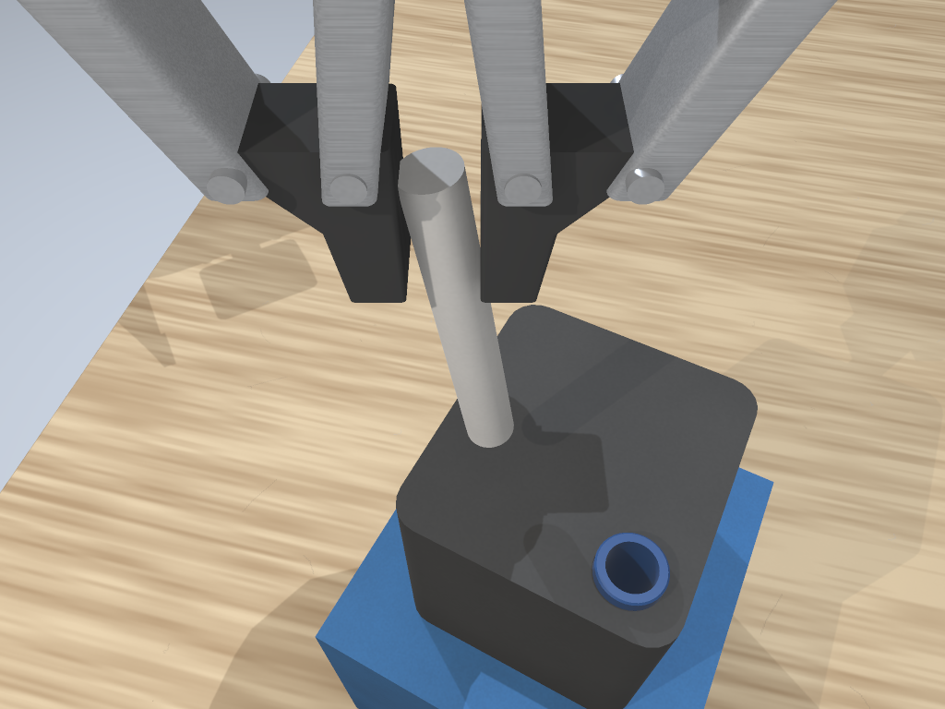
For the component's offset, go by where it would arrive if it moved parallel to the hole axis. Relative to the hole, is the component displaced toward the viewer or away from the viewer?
Away from the viewer
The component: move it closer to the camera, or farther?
Closer
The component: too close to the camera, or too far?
Too far
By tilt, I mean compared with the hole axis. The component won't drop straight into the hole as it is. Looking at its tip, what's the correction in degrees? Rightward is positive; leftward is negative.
-8°
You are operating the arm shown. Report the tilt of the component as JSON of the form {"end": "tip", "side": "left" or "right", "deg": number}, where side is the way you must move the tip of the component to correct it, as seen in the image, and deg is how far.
{"end": "tip", "side": "left", "deg": 8}
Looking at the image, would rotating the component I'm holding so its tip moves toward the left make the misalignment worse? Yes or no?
No
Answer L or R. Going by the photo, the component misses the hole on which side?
L
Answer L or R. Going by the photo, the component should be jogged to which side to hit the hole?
R
